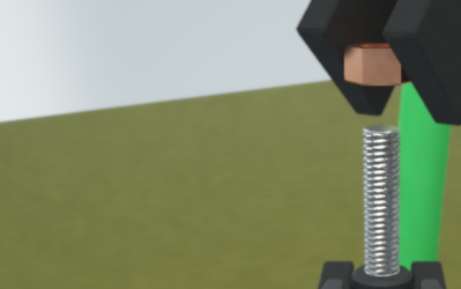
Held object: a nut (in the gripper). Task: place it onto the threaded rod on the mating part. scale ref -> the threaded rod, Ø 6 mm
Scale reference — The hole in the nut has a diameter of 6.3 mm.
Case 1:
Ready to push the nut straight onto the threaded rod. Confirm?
Yes. It's lined up and straight, so slide it straight on.

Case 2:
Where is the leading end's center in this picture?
(381, 81)

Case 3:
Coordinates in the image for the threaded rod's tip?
(381, 128)

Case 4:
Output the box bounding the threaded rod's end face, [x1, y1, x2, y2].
[363, 124, 400, 131]

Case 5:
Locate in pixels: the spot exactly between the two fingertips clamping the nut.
(380, 80)

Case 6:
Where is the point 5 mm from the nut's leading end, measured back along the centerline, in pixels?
(381, 46)

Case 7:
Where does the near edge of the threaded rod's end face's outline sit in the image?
(381, 131)

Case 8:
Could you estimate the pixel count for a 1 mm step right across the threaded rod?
6.5

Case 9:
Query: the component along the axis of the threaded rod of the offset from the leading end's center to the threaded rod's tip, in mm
7.0

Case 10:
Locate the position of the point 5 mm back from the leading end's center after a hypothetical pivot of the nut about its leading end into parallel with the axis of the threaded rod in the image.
(381, 46)

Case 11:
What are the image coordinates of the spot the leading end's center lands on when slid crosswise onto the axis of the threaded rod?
(381, 81)

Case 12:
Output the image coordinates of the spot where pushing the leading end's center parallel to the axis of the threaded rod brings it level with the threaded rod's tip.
(381, 128)

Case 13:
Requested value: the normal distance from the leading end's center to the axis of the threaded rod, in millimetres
0.0

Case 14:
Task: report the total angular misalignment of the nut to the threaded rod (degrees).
0
